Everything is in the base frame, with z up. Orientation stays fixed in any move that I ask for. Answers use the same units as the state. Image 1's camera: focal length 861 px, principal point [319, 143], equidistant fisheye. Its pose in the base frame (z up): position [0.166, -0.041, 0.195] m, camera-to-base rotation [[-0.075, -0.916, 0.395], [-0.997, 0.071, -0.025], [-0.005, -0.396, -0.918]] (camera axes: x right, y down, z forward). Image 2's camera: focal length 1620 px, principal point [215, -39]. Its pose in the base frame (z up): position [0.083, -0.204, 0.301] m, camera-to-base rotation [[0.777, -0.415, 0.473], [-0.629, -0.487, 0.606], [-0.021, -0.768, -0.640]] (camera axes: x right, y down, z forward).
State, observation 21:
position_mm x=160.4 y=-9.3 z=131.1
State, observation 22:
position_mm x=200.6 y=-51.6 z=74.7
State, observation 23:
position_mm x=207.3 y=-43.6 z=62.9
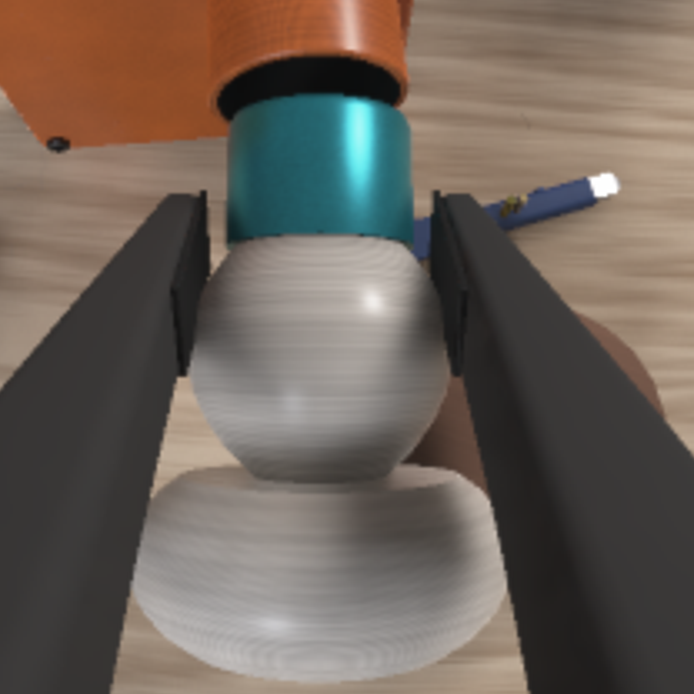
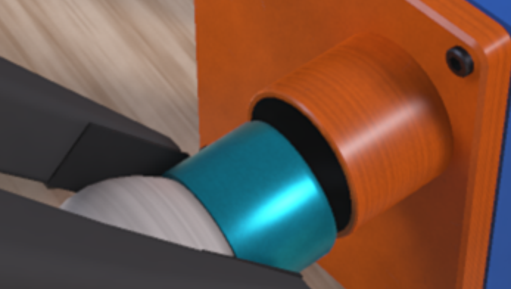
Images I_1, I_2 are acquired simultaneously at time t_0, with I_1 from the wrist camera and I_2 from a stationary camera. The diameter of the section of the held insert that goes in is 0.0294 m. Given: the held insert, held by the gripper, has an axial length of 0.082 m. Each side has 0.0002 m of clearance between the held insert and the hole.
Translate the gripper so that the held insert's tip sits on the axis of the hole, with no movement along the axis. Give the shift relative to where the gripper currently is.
x=0.0 y=1.4 z=1.7
